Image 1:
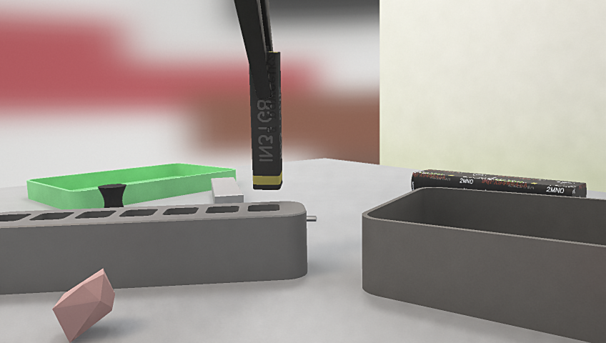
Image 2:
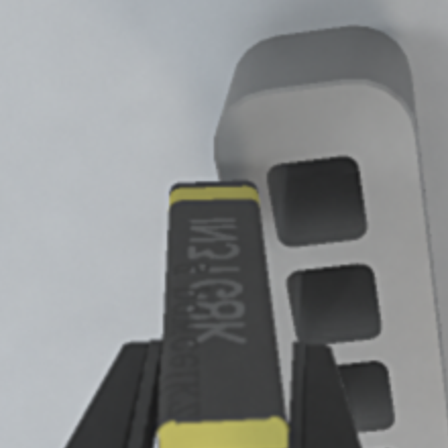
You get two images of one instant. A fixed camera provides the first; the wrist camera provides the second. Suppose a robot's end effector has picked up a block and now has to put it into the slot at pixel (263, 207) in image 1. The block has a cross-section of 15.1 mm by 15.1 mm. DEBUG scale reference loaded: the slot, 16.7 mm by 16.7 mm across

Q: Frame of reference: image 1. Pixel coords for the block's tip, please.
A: (268, 186)
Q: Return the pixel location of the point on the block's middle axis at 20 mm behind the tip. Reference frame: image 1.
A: (267, 151)
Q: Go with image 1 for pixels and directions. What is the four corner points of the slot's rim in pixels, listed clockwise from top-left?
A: (248, 205), (279, 204), (280, 210), (247, 211)
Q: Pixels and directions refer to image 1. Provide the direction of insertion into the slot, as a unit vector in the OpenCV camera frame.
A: [0.02, 0.99, 0.13]
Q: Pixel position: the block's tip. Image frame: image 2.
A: (214, 221)
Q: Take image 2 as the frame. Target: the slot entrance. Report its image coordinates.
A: (317, 202)
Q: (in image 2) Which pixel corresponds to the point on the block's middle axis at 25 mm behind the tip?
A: (217, 287)
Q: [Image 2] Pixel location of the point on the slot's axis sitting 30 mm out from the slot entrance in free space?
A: (310, 282)
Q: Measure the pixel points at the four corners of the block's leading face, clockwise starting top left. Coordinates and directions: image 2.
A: (168, 181), (257, 179), (259, 259), (173, 262)
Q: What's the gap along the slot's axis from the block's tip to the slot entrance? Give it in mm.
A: 8.8 mm
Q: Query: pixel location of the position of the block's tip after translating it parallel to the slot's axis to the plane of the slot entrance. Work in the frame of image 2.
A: (220, 200)
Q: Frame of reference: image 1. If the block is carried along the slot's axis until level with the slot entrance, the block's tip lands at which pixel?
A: (268, 201)
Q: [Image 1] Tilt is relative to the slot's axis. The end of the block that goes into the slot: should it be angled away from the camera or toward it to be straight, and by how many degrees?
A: Toward the camera, 7.6°
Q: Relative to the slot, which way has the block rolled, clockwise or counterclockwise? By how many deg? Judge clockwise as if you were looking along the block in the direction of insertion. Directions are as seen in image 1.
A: 9.1° clockwise
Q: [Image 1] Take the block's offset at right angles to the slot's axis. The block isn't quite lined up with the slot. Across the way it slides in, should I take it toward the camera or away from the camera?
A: toward
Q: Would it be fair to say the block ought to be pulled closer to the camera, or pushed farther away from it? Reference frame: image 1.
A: pulled
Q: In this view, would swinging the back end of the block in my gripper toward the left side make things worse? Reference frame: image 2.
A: No
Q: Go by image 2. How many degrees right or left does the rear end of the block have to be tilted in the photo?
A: 7.1° left.
